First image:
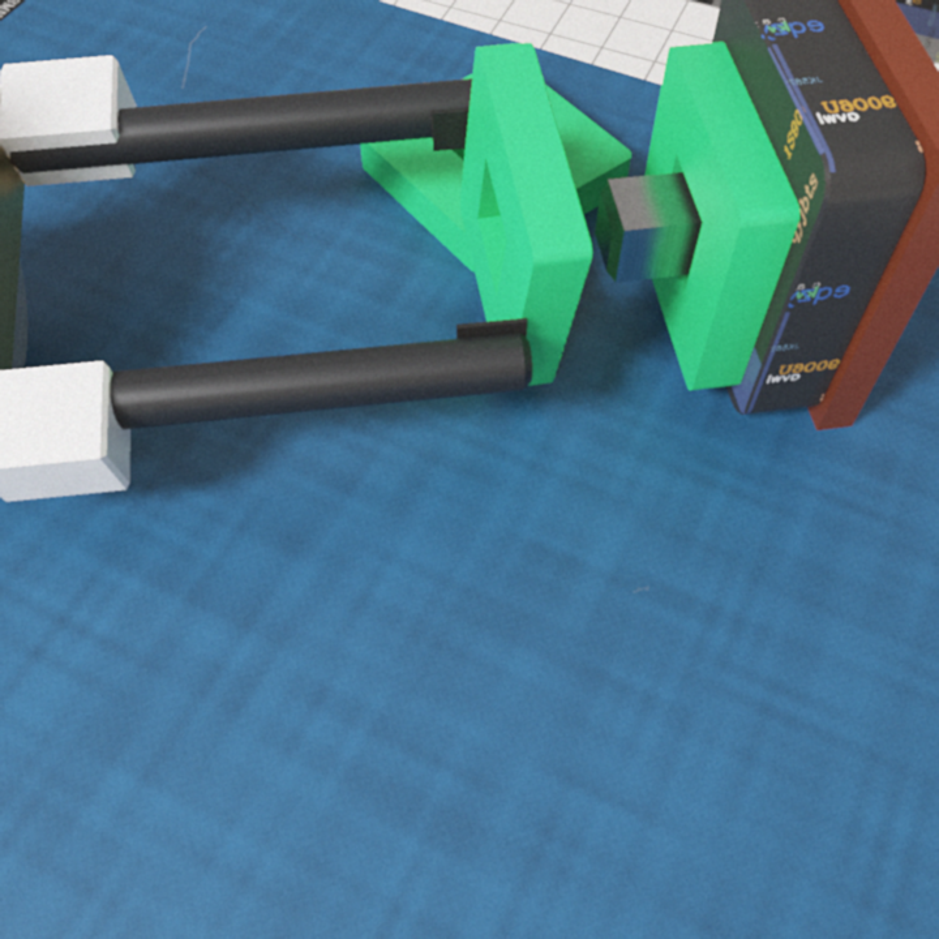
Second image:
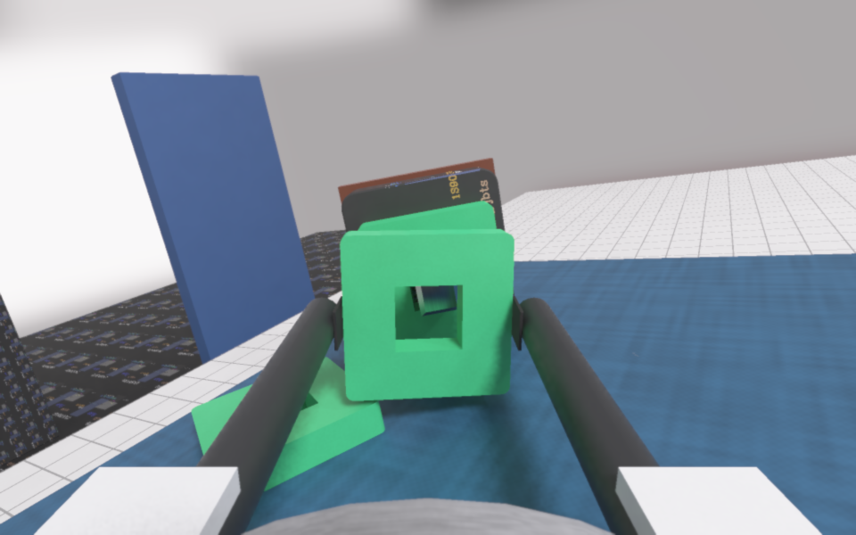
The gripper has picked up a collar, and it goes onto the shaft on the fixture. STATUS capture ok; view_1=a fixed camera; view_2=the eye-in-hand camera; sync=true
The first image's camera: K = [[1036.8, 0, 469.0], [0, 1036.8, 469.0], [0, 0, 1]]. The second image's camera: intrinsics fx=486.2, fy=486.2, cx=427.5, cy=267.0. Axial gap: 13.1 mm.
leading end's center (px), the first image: [542, 222]
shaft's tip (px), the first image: [603, 232]
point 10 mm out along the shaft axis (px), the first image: [560, 237]
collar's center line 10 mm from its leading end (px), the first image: [500, 227]
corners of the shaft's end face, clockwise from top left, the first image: [600, 193], [612, 231], [606, 271], [594, 233]
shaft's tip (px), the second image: [438, 294]
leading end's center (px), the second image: [425, 308]
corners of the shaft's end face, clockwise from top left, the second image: [419, 282], [451, 276], [457, 306], [425, 312]
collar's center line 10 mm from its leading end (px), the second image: [428, 316]
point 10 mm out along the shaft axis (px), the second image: [440, 302]
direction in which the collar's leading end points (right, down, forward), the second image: [-0.09, -0.19, 0.98]
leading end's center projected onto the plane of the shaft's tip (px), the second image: [424, 297]
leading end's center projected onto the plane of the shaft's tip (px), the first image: [598, 216]
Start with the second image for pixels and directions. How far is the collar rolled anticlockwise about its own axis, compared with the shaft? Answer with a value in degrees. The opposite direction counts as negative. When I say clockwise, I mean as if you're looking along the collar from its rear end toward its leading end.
-10
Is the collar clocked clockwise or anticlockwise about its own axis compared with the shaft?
clockwise
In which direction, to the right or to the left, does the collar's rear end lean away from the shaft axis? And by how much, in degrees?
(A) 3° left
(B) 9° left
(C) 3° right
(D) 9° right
C
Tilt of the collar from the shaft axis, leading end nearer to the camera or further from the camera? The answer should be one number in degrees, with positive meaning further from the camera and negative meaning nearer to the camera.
2
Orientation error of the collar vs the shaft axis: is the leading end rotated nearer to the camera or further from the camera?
further
